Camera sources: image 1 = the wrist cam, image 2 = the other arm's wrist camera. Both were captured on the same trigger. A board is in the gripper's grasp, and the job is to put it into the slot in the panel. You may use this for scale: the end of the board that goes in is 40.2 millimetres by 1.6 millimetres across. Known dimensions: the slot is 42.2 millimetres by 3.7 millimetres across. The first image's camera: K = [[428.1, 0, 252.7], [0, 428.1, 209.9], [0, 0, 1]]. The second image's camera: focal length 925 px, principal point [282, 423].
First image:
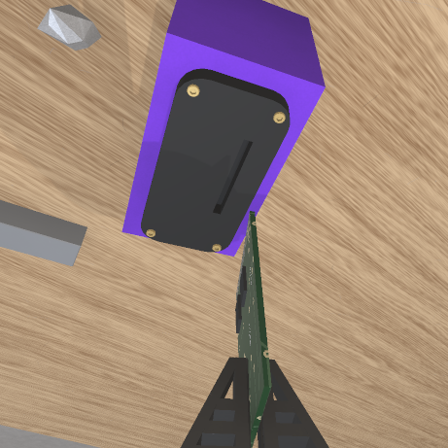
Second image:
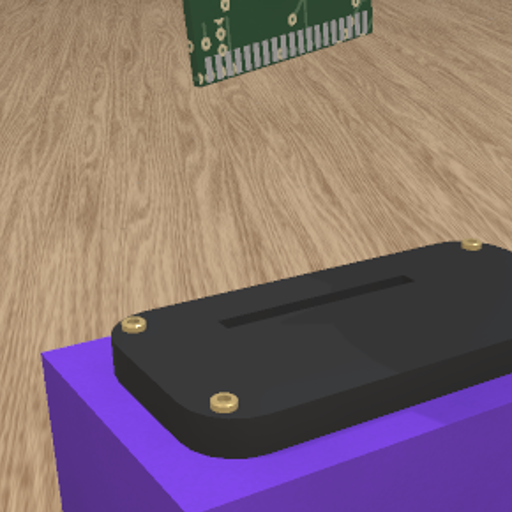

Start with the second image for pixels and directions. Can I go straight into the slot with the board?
Not yet. Tilt the board's back end 5.5° right and 2.6° away from the camera, pivoting on its leading end. Twist it 12.6° clockwise, as seen from its back end. Move the board 7 mm right. Then guide it straight in.
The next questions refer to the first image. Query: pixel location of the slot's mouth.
[231, 179]
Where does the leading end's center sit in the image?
[244, 255]
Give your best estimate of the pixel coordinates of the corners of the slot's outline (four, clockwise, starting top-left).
[243, 139], [253, 142], [220, 214], [212, 212]
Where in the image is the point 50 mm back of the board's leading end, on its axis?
[253, 401]
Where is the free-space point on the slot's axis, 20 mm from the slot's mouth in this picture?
[229, 214]
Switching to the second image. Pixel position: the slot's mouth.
[321, 300]
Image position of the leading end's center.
[289, 58]
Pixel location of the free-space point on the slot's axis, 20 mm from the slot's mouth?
[325, 194]
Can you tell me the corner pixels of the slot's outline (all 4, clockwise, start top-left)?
[217, 321], [403, 274], [415, 281], [227, 328]
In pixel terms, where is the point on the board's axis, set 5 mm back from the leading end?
[287, 25]
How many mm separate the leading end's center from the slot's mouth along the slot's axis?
42 mm
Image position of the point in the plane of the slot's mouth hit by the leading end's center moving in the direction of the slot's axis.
[285, 297]
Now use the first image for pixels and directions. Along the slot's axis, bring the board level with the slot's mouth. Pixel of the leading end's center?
[245, 173]
